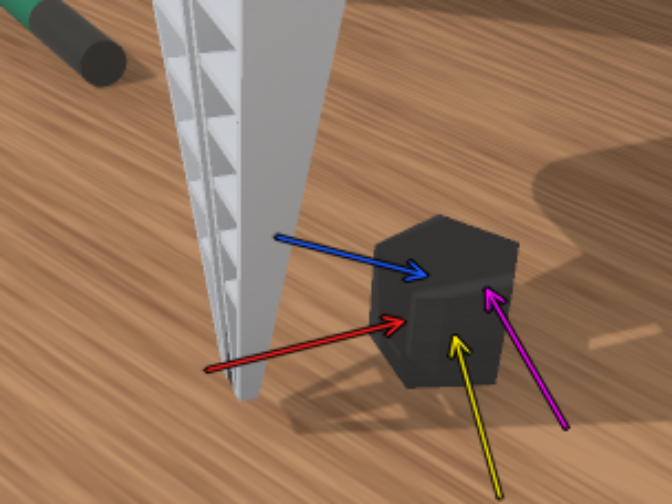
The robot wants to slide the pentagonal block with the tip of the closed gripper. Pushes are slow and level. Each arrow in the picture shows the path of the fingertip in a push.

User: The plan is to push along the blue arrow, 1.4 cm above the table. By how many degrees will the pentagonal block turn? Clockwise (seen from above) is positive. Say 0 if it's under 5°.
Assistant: 16

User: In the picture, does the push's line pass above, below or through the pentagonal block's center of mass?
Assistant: Above it

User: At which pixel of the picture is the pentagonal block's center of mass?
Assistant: (446, 303)

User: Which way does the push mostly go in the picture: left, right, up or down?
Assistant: right

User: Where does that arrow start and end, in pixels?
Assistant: From (277, 237) to (425, 275)
